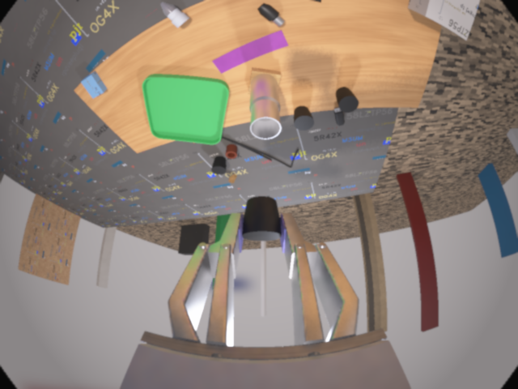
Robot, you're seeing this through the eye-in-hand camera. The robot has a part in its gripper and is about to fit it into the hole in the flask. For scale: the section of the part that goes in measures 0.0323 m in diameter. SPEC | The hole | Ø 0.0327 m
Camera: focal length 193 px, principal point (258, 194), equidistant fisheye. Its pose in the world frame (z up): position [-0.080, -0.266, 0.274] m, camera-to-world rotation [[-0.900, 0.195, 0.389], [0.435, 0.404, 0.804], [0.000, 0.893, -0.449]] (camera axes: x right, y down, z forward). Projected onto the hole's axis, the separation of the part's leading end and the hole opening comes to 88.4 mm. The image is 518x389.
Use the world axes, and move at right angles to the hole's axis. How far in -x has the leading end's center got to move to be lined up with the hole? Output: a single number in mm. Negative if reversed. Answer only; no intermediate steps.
7.3
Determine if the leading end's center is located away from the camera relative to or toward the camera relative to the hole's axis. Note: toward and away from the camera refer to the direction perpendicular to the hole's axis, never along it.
away
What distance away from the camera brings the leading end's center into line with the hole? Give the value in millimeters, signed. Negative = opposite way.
-6.1
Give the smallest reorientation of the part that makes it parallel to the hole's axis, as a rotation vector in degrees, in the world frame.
[0, 0, 0]
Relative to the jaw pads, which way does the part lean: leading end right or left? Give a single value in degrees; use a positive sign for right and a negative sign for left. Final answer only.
0.0
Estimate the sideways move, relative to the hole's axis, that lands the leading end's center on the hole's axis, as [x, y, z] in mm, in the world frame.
[-7.3, -3.4, 0.0]
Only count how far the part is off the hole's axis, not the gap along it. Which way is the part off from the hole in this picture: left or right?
left
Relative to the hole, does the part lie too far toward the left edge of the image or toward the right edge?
It lies too far toward the left edge.
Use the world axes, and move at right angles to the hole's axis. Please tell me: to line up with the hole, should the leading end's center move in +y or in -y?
-y
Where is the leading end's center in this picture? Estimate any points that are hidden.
(261, 202)
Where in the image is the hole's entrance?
(265, 128)
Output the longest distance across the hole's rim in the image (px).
29 px
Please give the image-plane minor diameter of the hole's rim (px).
20 px
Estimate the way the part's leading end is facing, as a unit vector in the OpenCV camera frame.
[0.00, -0.89, 0.45]
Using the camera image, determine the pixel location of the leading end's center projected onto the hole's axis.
(267, 199)
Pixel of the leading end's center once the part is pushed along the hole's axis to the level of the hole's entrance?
(261, 132)
